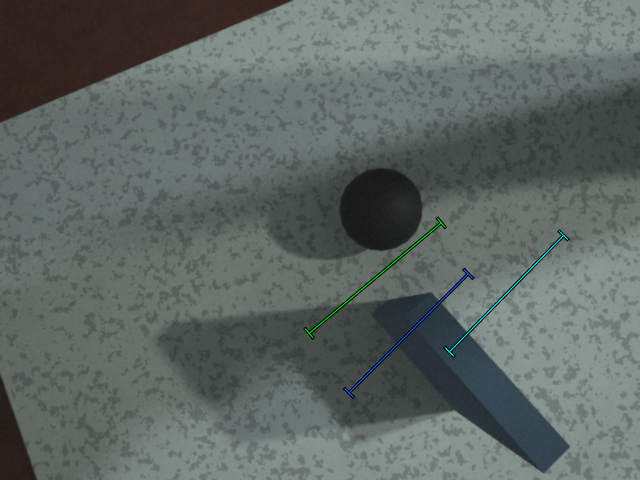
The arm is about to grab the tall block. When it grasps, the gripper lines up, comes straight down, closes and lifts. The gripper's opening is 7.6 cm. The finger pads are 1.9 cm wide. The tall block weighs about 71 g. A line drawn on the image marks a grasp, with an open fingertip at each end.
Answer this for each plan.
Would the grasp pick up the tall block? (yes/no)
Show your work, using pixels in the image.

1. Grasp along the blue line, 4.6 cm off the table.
Open fingertips: (349, 392) and (468, 273)
Way in: clear.
The fingers overlap it by 4.7 cm from their tips.
Width at the pads: 1.2 cm
Once gripped, the pads press on it head-on.
Weight: about 71 g
Center of mass: (445, 363), 2.1 cm horizontally from the middle of where it's gripped
The pads can hold that.
Answer: yes
